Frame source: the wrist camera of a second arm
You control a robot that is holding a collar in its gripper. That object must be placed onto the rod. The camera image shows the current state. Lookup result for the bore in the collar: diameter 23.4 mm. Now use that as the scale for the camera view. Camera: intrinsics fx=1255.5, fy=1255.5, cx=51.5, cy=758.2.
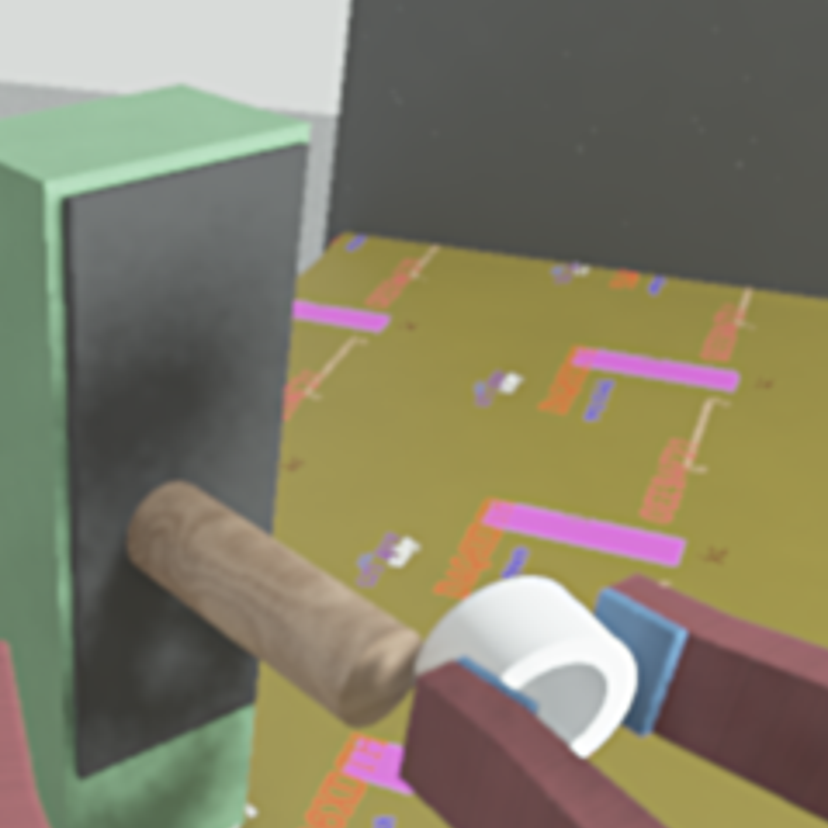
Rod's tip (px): (381, 680)
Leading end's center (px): (492, 652)
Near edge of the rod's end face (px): (354, 664)
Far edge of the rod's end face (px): (407, 696)
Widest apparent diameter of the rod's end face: 115 px
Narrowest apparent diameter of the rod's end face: 60 px
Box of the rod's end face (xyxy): [338, 630, 424, 728]
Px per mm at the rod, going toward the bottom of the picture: 5.6
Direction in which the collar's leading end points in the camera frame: [-0.27, -0.64, 0.72]
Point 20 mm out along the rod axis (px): (463, 739)
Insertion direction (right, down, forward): [-0.53, -0.54, 0.65]
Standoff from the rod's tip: 0.0046 m
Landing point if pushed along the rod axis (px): (474, 640)
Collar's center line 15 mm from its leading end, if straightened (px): (556, 693)
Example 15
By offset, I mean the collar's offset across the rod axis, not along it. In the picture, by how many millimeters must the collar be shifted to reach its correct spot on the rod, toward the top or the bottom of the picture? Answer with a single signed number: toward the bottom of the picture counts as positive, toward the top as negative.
+15.3 mm
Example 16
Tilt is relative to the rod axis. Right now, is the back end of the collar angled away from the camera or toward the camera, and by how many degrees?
Toward the camera, 11 degrees
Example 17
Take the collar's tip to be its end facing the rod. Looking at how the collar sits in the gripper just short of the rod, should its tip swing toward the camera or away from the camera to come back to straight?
Its tip should swing 11° toward the camera.
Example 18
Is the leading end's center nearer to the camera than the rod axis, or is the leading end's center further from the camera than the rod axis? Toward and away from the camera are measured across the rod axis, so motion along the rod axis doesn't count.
Further
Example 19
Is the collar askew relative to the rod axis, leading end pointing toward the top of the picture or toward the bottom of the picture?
Up
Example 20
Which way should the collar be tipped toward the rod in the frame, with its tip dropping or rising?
dropping
